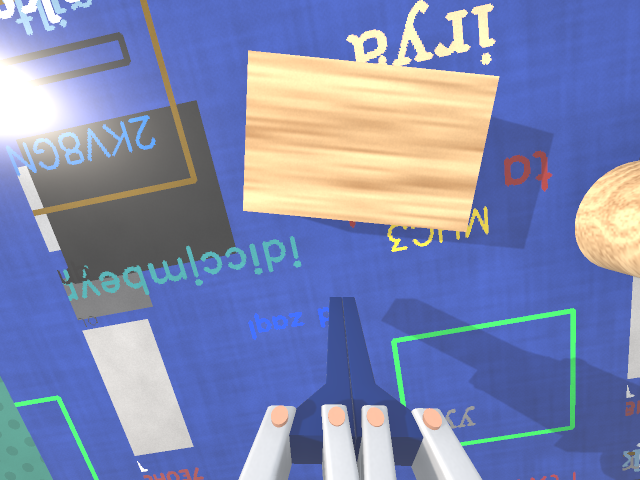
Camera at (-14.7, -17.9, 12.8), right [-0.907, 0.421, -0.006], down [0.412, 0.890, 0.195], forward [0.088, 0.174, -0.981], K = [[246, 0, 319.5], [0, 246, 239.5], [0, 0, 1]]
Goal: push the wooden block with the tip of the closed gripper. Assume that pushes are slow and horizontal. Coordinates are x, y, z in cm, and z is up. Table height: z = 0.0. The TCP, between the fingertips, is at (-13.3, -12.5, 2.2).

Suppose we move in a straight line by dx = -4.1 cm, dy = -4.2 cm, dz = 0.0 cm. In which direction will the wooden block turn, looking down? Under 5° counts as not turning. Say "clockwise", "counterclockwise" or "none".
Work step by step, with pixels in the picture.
The push goes from (341, 310) to (388, 189).
In the picture, it goes mostly up.
The center of mass is at (358, 153).
The push's line passes right of the center of mass.
Pushing up, right of the center of mass, turns it counterclockwise.
Answer: counterclockwise
